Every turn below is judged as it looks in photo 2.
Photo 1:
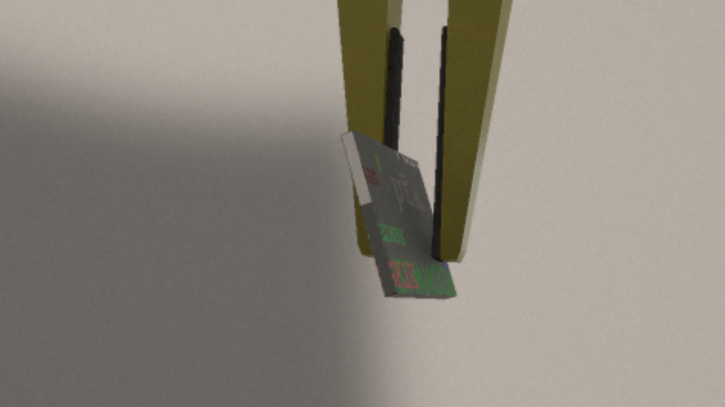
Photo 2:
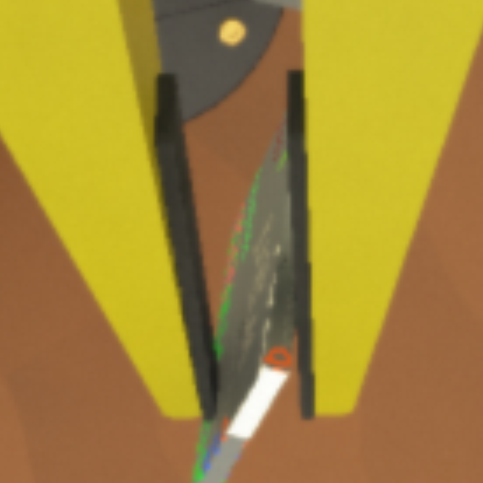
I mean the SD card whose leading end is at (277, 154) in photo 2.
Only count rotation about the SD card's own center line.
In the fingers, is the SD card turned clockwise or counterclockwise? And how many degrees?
Clockwise, 19°
